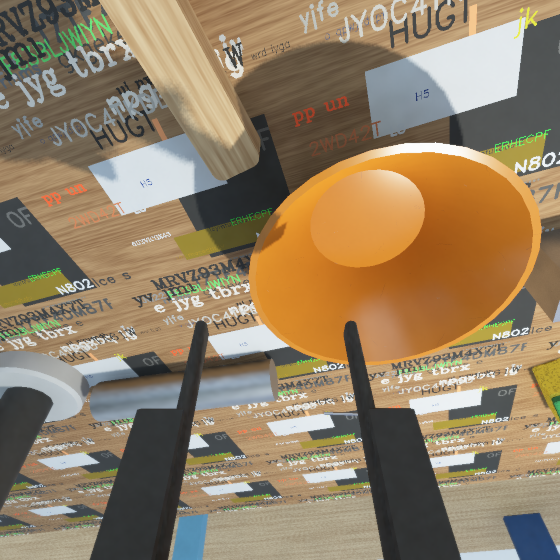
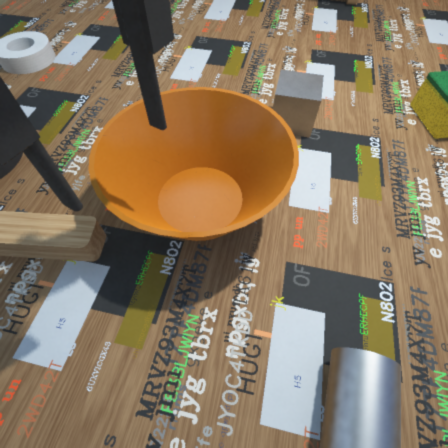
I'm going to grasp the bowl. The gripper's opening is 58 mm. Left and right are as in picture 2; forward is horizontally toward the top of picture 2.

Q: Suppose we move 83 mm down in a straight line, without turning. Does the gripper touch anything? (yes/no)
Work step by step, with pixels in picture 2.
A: Path of the gripper's tip: (120, 162) to (153, 242)
Height above the table: 94 mm to 11 mm
Nothing is in the way.
Answer: no
